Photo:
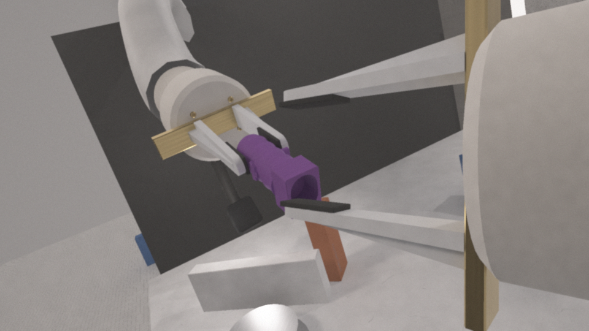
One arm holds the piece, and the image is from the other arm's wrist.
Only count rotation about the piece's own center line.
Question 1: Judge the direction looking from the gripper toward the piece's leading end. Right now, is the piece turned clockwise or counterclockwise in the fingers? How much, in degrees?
counterclockwise, 4°

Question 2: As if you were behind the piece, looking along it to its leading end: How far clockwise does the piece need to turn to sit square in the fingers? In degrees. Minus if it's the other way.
4
